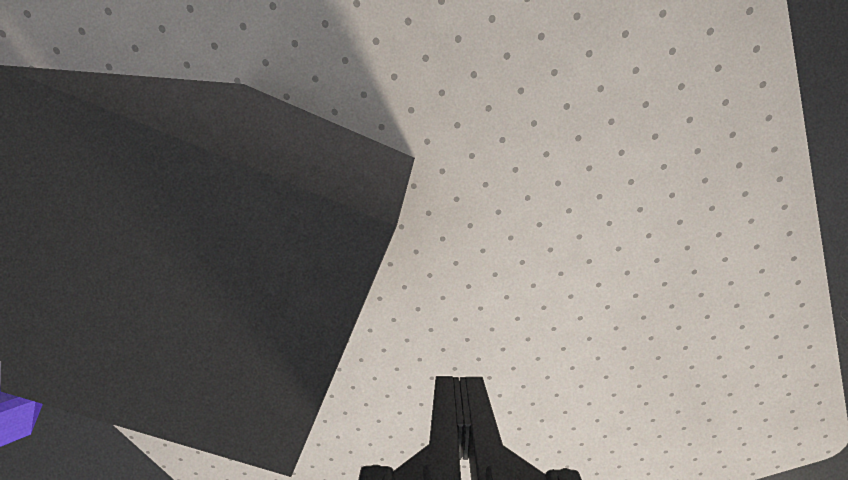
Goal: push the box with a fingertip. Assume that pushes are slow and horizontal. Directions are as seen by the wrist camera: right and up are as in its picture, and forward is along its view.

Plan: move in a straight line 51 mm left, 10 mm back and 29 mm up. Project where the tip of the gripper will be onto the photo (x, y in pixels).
(289, 311)

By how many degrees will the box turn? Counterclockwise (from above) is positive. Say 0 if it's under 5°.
0
